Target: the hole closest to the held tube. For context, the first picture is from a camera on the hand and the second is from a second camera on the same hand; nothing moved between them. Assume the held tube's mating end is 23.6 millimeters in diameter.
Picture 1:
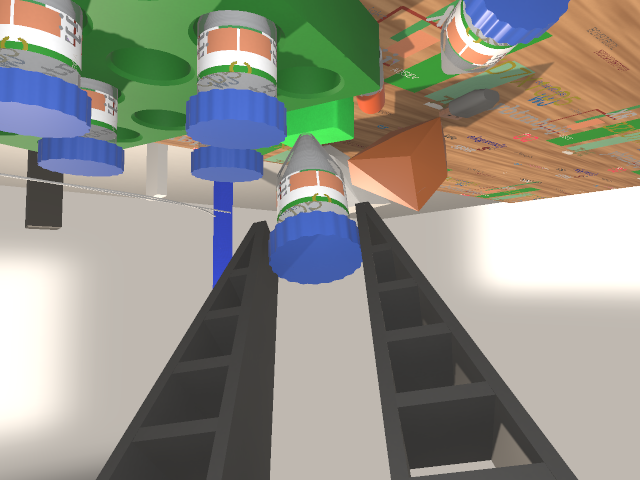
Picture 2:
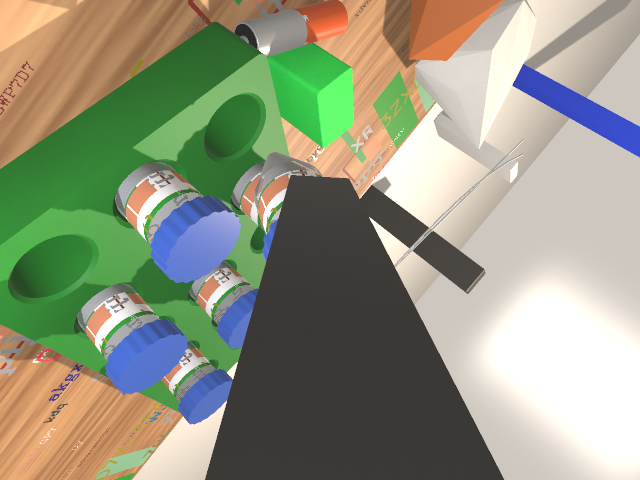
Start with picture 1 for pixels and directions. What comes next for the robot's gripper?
Tilt the held tube's back end 3° to the left and 30° further from the camera, pivoting on its tip. Then guide it straight in.
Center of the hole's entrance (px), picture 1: [306, 83]
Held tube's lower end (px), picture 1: [306, 138]
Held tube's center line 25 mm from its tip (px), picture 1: [310, 189]
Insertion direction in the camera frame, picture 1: [-0.01, -1.00, 0.08]
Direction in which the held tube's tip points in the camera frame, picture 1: [-0.08, -0.83, 0.56]
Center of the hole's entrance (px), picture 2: [236, 129]
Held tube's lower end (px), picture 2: [274, 159]
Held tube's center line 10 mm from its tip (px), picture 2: [281, 174]
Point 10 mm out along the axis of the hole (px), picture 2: [253, 143]
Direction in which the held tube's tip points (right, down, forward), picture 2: [-0.31, -0.62, 0.72]
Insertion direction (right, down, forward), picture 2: [-0.70, -0.60, 0.39]
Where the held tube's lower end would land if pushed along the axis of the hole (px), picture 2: [236, 129]
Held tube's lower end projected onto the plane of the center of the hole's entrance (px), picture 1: [305, 84]
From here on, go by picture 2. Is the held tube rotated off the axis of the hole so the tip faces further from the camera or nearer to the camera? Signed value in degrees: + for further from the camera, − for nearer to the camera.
27
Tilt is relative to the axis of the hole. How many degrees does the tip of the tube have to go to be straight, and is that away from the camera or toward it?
27°, toward the camera
